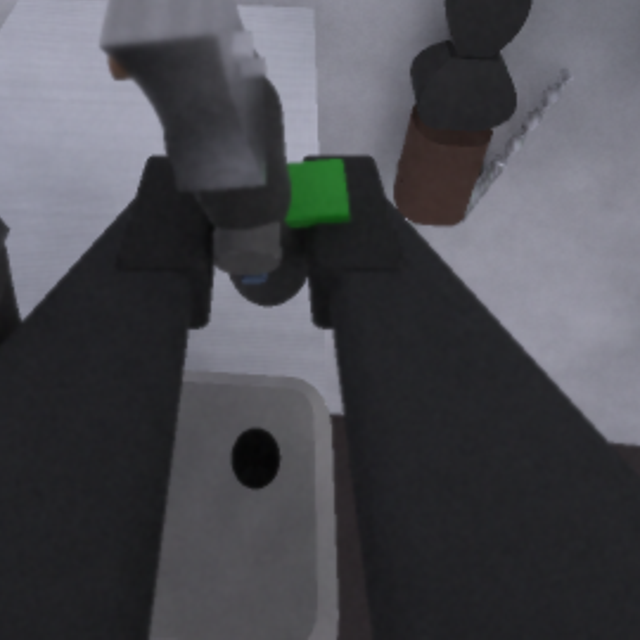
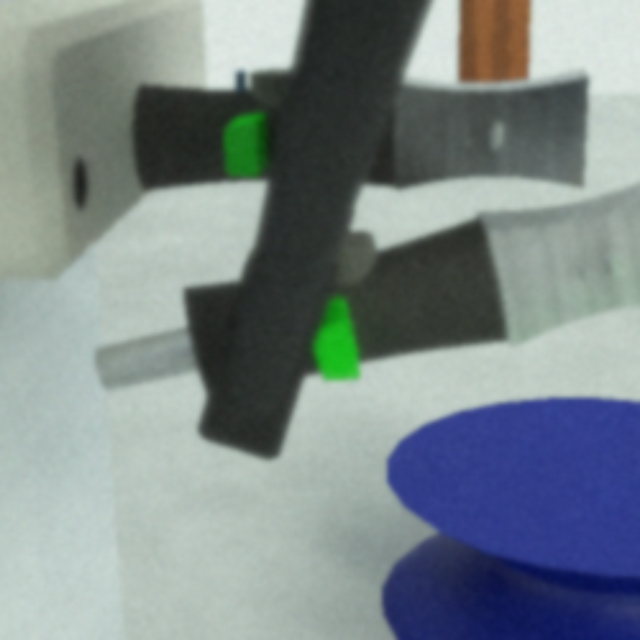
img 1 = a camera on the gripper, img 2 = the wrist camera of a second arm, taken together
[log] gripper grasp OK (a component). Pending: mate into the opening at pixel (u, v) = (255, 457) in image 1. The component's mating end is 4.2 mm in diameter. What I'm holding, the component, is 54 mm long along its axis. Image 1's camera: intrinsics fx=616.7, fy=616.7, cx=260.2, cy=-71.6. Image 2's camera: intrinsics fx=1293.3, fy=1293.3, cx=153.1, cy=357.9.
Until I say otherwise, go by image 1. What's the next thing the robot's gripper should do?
Swing the component's rear end 8.3 degrees right and 11.7 degrees to the far side, pivoting on its tip. Move the component 2.2 mm left and 17.0 mm to the near side. Then guide it straight in.
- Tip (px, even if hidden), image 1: (279, 277)
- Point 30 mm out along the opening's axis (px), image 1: (255, 286)
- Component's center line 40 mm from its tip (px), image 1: (213, 94)
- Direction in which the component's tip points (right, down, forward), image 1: [0.15, 0.73, 0.67]
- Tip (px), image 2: (100, 370)
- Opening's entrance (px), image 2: (80, 183)
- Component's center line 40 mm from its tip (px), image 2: (539, 268)
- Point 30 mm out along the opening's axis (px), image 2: (422, 178)
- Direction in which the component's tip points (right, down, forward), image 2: [-0.96, 0.22, 0.16]
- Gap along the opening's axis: 1.1 mm
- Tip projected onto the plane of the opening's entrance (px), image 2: (89, 369)
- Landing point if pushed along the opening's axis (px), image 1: (279, 282)
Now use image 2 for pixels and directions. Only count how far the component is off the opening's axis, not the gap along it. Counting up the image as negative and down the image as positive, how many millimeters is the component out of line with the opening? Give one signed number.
+16.9 mm
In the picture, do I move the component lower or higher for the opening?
Move it higher in the picture.
